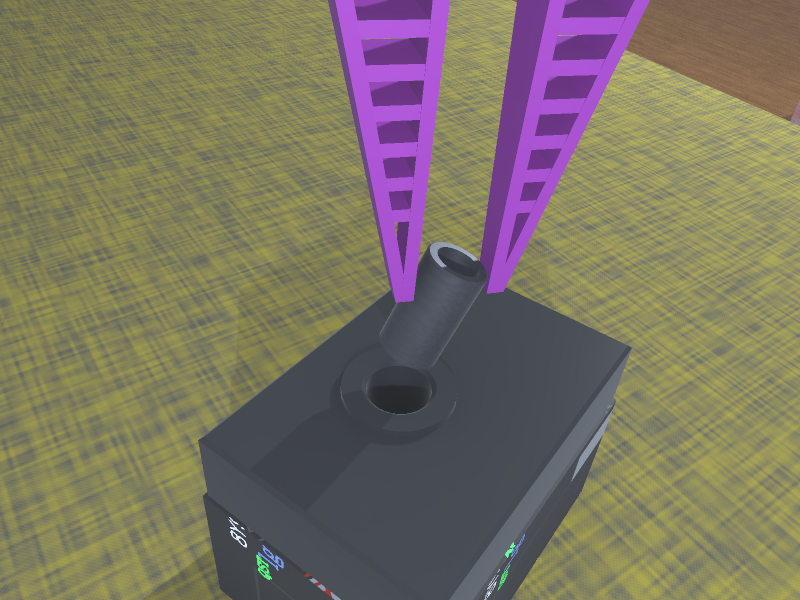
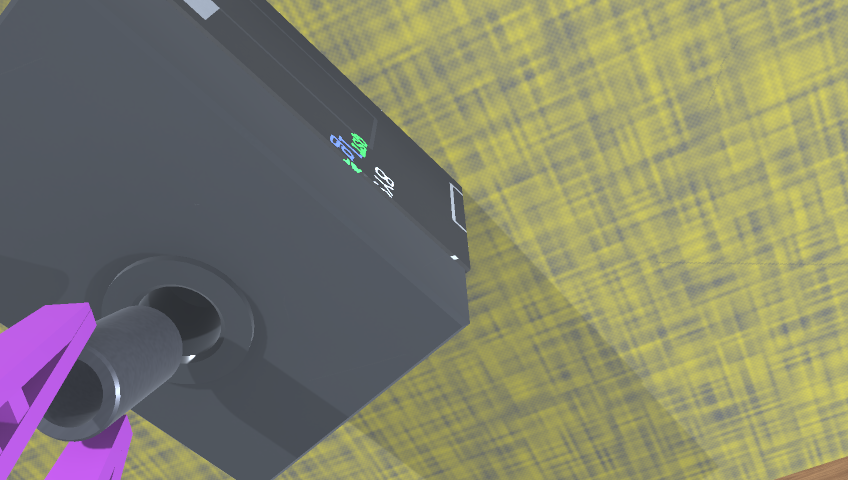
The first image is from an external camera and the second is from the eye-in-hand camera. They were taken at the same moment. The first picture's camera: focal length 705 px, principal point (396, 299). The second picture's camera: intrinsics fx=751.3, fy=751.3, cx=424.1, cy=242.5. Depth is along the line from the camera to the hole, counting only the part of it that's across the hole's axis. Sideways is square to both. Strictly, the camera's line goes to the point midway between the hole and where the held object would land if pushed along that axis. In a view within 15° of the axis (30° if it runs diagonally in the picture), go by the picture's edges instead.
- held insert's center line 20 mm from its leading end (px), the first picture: (439, 294)
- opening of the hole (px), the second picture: (177, 325)
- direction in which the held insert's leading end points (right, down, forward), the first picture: [-0.42, 0.75, 0.51]
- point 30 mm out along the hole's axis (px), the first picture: (406, 308)
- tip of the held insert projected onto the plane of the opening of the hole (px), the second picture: (158, 316)
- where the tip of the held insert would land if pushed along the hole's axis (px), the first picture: (405, 375)
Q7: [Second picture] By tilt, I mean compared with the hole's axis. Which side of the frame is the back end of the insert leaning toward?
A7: Left
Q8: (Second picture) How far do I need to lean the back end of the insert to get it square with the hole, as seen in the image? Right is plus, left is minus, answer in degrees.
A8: 13°
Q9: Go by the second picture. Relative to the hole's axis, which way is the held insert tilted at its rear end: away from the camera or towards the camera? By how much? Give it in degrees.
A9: 18 deg towards
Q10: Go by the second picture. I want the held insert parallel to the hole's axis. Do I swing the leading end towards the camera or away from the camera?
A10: towards
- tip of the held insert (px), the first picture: (407, 346)
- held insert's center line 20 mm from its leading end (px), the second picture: (98, 373)
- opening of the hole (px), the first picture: (399, 386)
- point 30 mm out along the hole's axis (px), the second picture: (132, 412)
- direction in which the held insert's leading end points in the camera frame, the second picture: [0.03, -0.11, 0.99]
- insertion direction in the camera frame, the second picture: [0.00, -0.47, 0.88]
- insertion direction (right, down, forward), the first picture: [-0.06, 0.77, 0.63]
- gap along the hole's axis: 11.9 mm
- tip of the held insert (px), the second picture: (140, 347)
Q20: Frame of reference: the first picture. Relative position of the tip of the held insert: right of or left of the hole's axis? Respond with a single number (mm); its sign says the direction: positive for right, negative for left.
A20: 1.4
